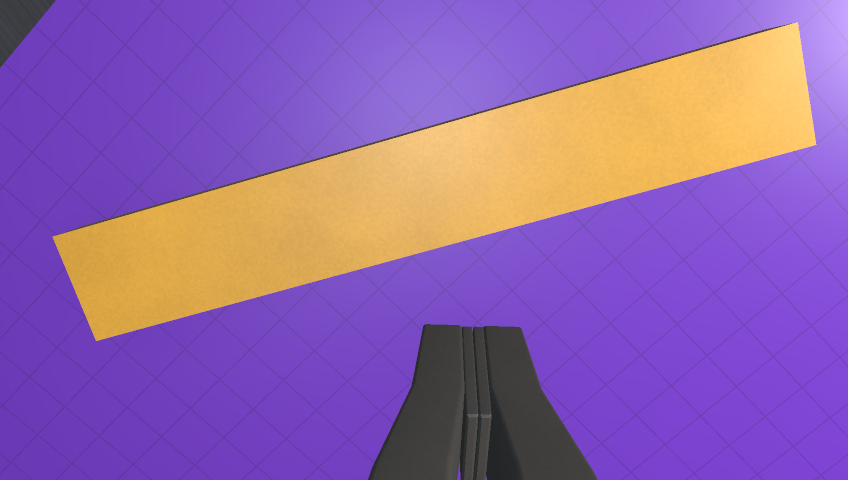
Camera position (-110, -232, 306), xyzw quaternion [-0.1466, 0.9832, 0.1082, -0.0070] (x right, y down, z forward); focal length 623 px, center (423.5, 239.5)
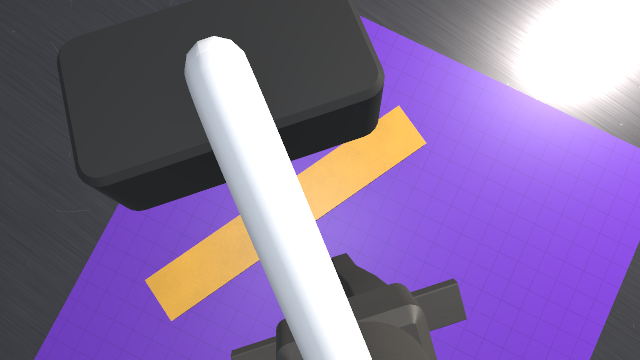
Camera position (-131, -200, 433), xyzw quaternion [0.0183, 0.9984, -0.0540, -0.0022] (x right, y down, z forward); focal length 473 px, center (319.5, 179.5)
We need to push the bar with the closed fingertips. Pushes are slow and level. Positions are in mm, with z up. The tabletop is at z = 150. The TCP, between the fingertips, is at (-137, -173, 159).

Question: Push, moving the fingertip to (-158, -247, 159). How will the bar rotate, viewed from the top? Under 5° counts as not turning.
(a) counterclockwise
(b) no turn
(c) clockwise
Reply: a
